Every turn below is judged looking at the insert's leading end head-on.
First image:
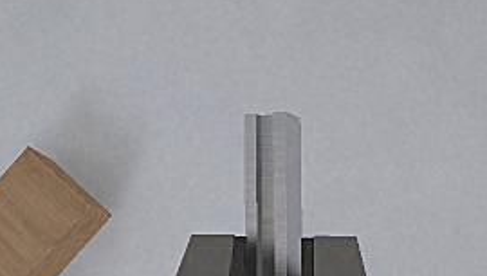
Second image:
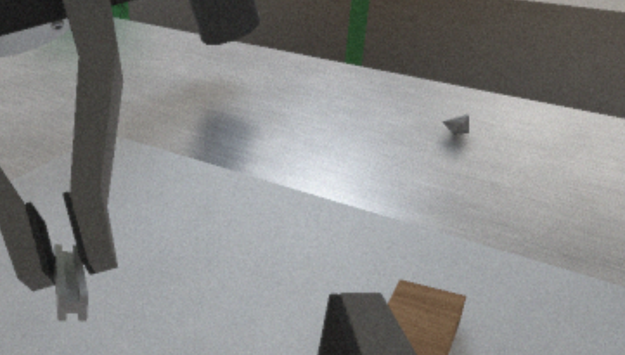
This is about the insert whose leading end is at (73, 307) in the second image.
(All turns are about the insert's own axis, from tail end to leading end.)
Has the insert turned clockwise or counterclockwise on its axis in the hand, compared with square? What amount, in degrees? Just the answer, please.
Clockwise, 19.6°
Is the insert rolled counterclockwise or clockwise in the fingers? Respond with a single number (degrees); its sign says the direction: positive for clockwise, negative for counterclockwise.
19.6
